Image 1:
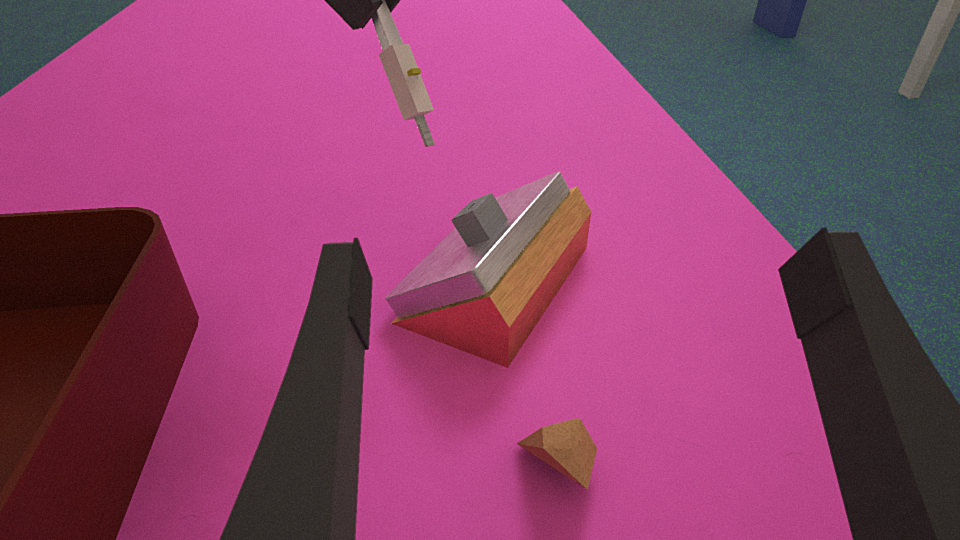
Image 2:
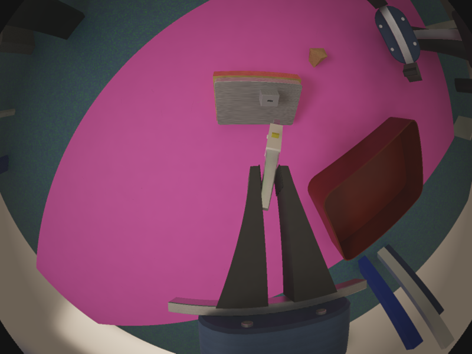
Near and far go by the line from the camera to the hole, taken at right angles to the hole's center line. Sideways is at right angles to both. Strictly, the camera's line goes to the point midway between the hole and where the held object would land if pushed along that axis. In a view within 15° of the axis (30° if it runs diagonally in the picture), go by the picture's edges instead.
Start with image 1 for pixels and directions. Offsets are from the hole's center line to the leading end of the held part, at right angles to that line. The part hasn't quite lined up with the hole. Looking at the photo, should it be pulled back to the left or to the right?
It should be pulled back to the right.

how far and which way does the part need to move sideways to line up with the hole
1.3 mm right

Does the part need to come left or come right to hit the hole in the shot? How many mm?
Right, 1.3 mm

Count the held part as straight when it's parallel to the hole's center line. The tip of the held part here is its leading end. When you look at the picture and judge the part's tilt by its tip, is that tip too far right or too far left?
The tip is too far left.

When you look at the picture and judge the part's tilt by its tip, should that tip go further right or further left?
The tip should go further right.

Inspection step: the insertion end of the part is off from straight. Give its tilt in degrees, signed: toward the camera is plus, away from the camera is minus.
11°
